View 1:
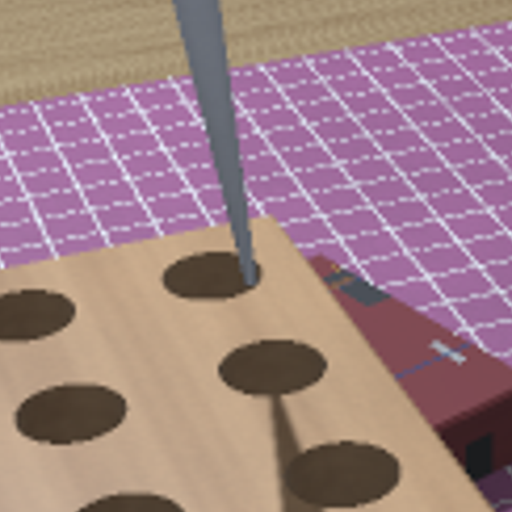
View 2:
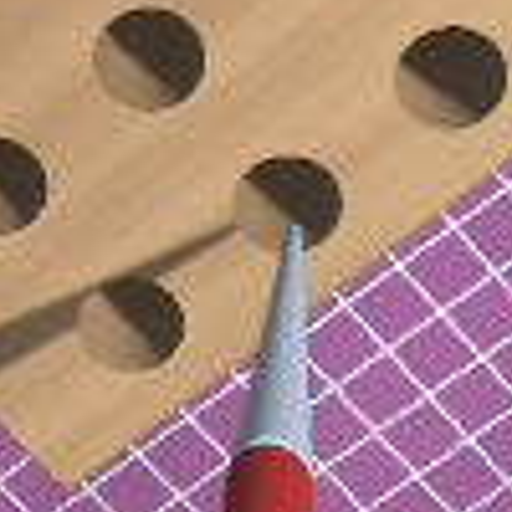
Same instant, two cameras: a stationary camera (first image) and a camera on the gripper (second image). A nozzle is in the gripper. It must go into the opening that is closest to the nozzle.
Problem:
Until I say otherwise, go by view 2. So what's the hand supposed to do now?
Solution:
Tilt the nozzle's back end 4° right and 6° farther from the camera, pivoting on its leading end. Shift the nozzle 1.8 mm farther from the camera. Then push it straight in.
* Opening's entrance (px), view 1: (272, 367)
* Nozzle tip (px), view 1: (251, 282)
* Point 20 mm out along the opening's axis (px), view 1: (264, 172)
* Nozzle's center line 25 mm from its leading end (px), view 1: (203, 39)
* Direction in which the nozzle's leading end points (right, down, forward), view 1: [0.13, 0.92, 0.37]
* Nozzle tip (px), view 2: (293, 229)
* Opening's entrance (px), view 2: (287, 205)
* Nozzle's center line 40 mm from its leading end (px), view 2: (273, 441)
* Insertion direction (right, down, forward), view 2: [0.02, -0.36, 0.93]
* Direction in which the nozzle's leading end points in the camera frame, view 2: [0.12, -0.26, 0.96]
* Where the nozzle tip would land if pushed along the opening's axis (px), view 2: (288, 187)
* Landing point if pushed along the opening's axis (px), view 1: (255, 363)
